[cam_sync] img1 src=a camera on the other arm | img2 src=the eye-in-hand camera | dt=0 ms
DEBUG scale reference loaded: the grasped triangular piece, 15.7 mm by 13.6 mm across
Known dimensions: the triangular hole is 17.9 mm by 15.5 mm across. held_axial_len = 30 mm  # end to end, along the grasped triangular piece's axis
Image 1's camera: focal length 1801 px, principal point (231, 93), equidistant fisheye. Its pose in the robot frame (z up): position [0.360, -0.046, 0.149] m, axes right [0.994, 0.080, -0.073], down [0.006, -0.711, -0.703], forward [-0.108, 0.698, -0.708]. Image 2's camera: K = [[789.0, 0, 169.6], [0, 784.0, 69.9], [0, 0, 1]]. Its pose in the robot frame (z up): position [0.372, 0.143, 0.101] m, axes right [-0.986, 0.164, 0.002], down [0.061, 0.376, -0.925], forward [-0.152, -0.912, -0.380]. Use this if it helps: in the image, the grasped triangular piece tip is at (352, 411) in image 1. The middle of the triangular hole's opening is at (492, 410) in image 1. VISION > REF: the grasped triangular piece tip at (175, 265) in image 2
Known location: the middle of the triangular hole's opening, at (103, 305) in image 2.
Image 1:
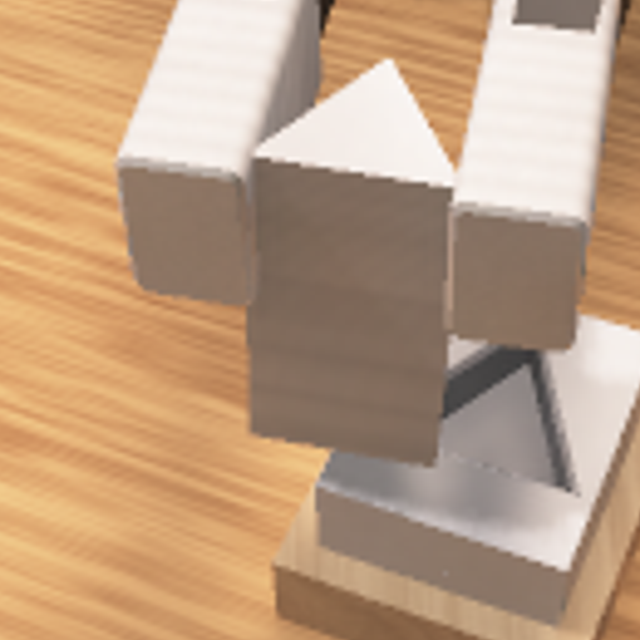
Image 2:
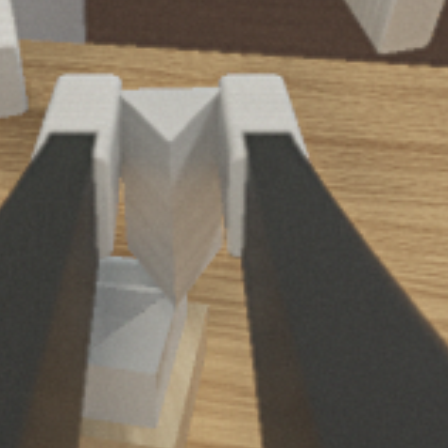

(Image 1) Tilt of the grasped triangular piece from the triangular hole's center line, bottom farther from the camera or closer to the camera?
Closer

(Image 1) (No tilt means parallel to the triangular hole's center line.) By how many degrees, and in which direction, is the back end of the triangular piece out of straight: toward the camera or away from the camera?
7°, away from the camera

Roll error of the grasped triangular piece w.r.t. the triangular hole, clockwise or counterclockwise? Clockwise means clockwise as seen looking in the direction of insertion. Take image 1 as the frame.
Counterclockwise

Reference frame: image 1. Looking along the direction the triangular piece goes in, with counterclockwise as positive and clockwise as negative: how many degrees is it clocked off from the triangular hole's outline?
11°

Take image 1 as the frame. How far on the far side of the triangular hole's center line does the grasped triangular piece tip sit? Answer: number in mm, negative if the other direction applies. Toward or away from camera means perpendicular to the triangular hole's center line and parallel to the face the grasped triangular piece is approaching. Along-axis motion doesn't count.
-3.0

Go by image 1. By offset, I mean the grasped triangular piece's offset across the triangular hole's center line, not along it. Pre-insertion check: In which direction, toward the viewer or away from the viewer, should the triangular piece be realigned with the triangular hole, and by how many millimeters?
Away from the viewer, 3.0 mm
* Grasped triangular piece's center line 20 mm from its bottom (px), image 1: (361, 237)
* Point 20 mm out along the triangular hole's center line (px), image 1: (502, 263)
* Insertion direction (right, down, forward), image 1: [0.07, 0.70, 0.71]
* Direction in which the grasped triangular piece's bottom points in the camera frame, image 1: [0.01, 0.78, 0.62]
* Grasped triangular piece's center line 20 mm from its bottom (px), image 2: (171, 164)
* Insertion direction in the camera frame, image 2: [0.00, 0.92, 0.38]
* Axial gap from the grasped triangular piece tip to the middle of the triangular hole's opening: 3.8 mm
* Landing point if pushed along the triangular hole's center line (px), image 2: (175, 285)
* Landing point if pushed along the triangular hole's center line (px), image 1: (353, 437)

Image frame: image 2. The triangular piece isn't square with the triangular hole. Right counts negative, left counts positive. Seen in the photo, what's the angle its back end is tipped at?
2°

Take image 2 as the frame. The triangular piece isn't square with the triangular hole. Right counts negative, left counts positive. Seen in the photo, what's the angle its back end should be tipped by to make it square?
-2°
